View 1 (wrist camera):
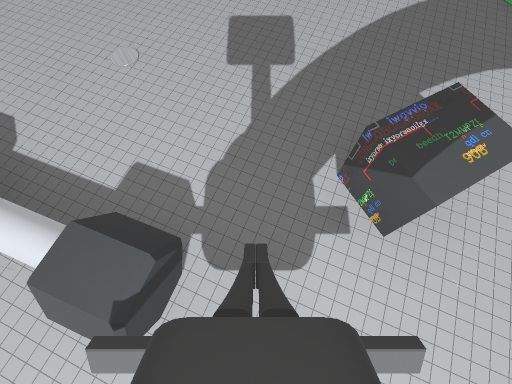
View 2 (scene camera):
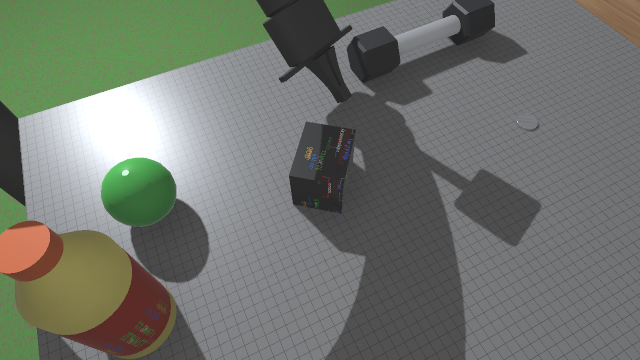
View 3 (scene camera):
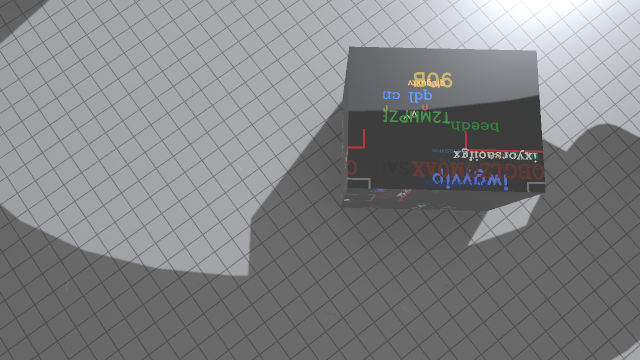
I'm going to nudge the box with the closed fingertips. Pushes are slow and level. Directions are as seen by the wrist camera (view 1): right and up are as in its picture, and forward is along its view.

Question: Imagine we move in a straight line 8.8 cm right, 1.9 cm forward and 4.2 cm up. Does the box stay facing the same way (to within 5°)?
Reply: Yes.
